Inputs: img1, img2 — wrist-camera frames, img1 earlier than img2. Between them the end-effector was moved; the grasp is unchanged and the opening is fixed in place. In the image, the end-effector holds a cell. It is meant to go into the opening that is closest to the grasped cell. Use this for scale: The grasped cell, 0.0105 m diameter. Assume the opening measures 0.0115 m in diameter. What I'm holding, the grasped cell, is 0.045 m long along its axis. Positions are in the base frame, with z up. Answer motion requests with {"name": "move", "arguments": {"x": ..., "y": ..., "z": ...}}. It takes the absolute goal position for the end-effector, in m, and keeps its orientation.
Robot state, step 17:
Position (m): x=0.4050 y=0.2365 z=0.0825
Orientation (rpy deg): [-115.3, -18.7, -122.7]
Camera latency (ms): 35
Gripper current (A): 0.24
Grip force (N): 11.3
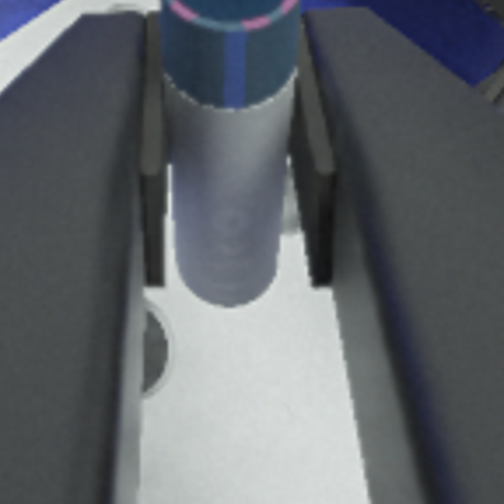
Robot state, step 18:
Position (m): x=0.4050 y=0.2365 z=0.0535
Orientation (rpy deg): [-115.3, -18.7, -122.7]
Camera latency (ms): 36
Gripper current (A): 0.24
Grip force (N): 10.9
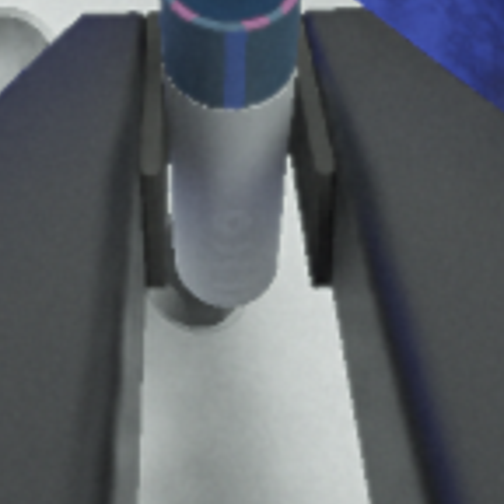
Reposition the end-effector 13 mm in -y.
{"name": "move", "arguments": {"x": 0.4050, "y": 0.2235, "z": 0.0535}}

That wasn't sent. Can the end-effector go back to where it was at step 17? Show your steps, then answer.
Now at x=0.4050 y=0.2365 z=0.0535
Move by x=0.0000 y=0.0000 z=0.0290
x: 0.4050 + 0.0000 = 0.4050
y: 0.2365 + 0.0000 = 0.2365
z: 0.0535 + 0.0290 = 0.0825
Answer: {"name": "move", "arguments": {"x": 0.4050, "y": 0.2365, "z": 0.0825}}
